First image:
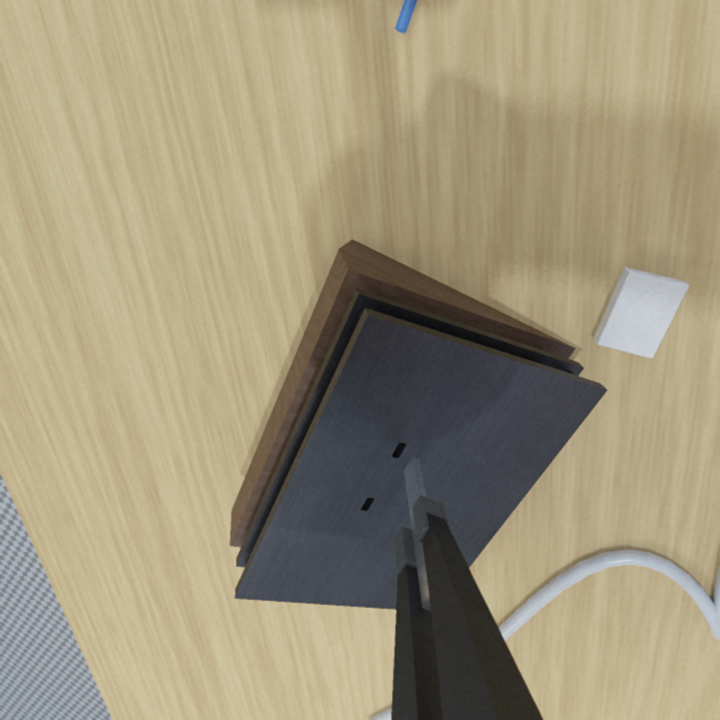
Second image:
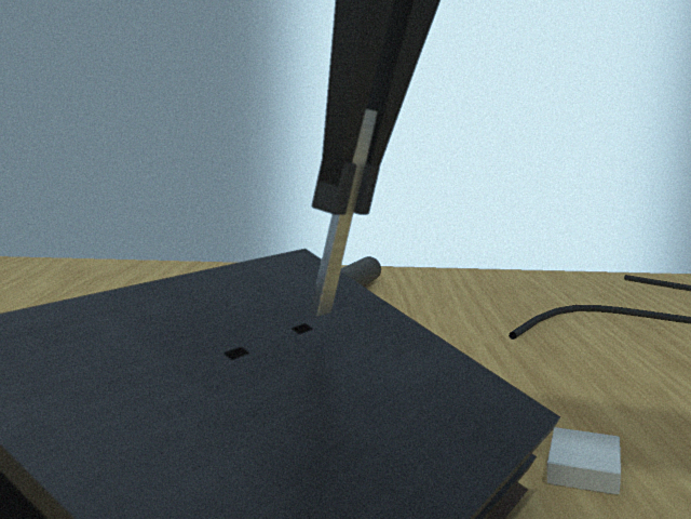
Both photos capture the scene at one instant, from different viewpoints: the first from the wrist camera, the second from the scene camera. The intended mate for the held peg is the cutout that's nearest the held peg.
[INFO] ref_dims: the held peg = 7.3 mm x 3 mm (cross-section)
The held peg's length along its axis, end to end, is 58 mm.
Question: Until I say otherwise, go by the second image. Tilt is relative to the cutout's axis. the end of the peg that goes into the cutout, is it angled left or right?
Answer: right
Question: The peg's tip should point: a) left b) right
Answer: a
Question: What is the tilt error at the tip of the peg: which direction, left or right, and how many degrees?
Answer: Right, 10°
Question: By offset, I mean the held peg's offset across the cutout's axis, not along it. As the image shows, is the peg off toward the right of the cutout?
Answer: Yes
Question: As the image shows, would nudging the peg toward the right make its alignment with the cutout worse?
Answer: Yes
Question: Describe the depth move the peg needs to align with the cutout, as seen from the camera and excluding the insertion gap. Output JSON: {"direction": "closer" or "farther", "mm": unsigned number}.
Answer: {"direction": "farther", "mm": 1.1}
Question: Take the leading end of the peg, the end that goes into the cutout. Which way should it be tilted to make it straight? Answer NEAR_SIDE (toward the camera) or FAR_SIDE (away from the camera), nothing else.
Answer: FAR_SIDE
